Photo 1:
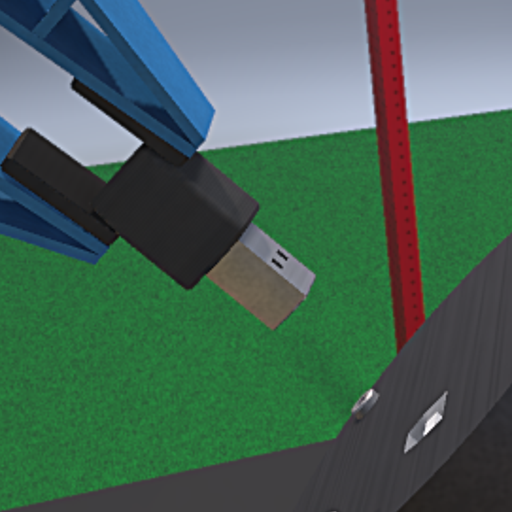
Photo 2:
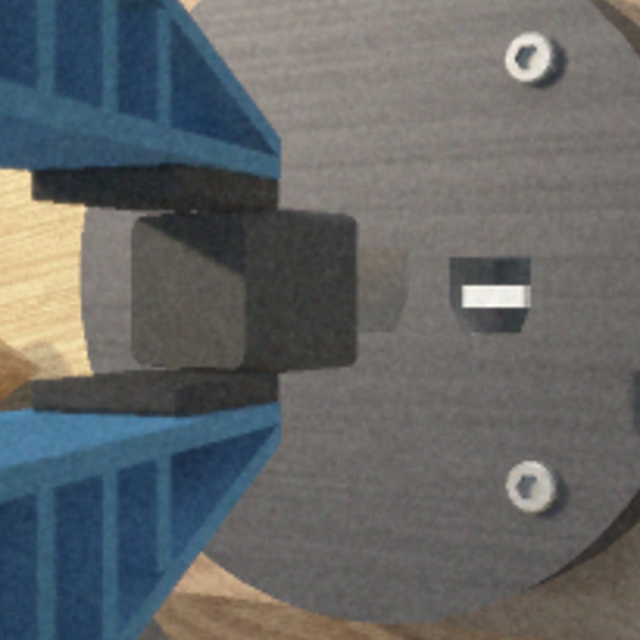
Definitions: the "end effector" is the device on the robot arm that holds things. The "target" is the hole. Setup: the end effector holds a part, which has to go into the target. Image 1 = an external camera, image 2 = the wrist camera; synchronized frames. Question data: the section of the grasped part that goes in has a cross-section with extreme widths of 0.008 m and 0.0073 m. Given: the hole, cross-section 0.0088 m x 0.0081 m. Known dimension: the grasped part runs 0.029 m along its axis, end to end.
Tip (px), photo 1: [294, 305]
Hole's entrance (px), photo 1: [425, 423]
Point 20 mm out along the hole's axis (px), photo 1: [314, 332]
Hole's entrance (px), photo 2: [490, 296]
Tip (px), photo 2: [367, 290]
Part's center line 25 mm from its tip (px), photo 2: [217, 290]
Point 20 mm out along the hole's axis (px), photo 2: [404, 296]
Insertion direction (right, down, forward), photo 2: [0.57, 0.00, 0.82]
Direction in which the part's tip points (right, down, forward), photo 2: [0.57, 0.00, 0.82]
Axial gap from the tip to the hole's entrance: 24 mm
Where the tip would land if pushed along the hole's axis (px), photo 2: [474, 290]
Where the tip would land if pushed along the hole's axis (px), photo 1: [429, 415]

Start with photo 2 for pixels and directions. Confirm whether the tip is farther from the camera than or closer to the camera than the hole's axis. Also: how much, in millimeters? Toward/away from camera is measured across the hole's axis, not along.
Farther, 2 mm

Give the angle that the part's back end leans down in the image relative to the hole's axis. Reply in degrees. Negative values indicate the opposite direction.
0.0
